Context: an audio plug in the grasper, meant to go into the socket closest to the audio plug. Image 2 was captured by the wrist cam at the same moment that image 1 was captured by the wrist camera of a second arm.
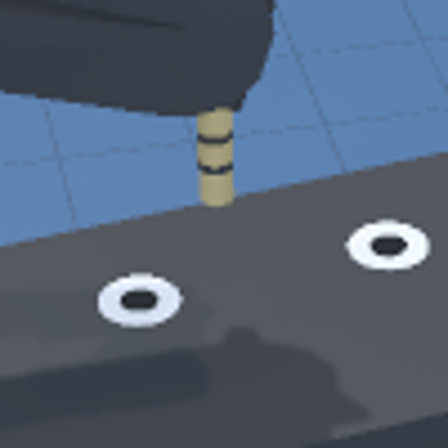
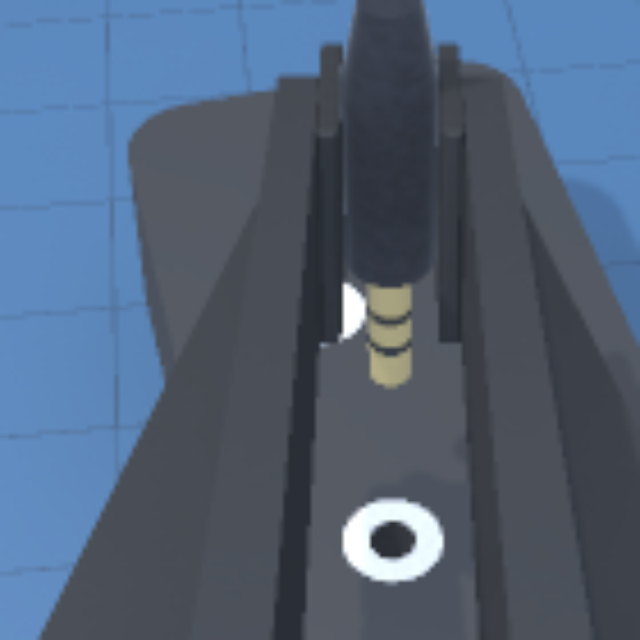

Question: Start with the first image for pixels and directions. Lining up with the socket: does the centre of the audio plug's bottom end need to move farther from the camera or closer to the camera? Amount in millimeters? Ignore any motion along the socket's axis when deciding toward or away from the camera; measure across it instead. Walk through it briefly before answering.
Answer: The first image: bottom at (216, 200), socket at (139, 300)
The second image: bottom at (390, 374), socket at (392, 540)
Let g be the gap along the axis, d the offset away from the first image's camera, and s the offset to the right in the first image
s ≈ 8.2 mm
In the first image it looks 9.6 mm out along the axis: 0.8 g + 0.6 d - 0.01 s = 9.6
In the second image it looks -0.2 mm across the axis (right is positive): -1.0 d + 0.04 s = -0.2
Solving: g = 11.7 mm, d = 0.5 mm
Answer: 0.5 mm closer
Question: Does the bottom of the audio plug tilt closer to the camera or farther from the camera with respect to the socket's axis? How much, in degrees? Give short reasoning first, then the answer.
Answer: Bottom at (216, 200)
10 mm back along its center line: (214, 116)
If it were straight, that would be at (214, 116)
The difference has a component of 0.0 px closer to the camera
At about 5.6 px/mm, that's 0.0 / 5.6 = 0.0 mm
Its upper end leans asin(0.0 / 10) = 0° that way
Answer: 0°
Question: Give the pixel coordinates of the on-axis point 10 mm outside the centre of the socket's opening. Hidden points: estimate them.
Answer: (135, 220)
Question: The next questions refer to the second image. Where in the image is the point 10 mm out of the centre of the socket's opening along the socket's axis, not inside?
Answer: (392, 465)
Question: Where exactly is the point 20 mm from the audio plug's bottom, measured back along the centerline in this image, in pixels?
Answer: (390, 199)
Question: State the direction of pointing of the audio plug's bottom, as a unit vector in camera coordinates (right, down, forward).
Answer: [0.01, 0.73, 0.69]
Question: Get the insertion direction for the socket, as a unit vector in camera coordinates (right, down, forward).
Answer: [0.01, 0.73, 0.69]
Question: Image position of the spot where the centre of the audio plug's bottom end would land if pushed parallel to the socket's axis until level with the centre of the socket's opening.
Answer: (390, 463)
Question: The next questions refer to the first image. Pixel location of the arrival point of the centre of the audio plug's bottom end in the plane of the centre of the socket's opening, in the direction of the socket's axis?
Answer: (219, 294)
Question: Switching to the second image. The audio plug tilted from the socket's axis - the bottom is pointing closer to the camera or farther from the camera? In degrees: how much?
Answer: 0°
